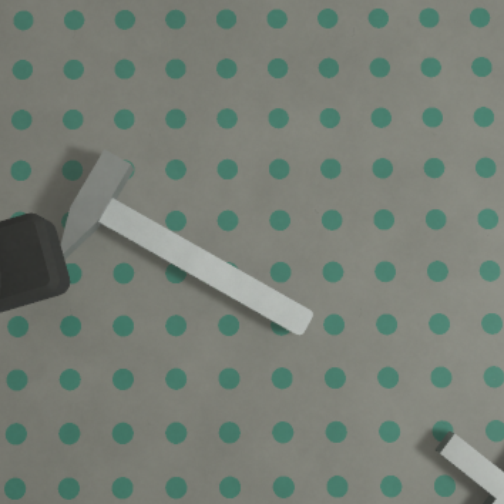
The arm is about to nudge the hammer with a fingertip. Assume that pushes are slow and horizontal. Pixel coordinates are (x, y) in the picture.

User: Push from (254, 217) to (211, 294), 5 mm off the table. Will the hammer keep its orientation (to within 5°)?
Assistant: No
